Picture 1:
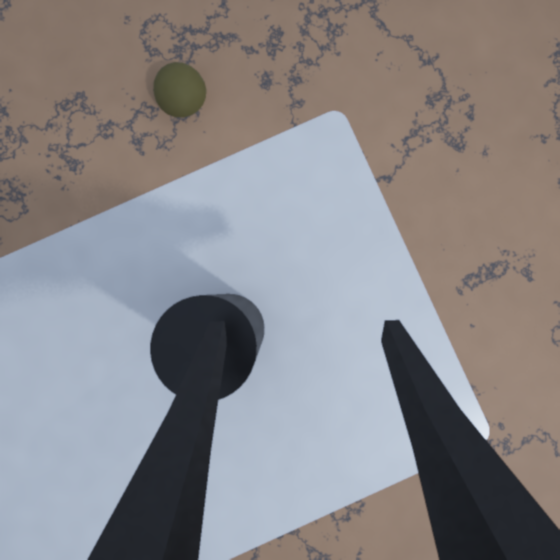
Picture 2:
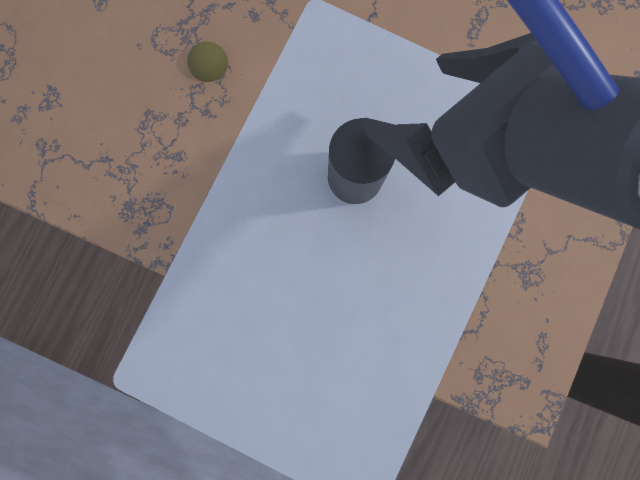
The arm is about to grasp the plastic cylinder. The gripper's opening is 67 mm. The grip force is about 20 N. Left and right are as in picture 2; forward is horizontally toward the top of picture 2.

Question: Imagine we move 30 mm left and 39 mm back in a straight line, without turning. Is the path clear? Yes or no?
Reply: Yes
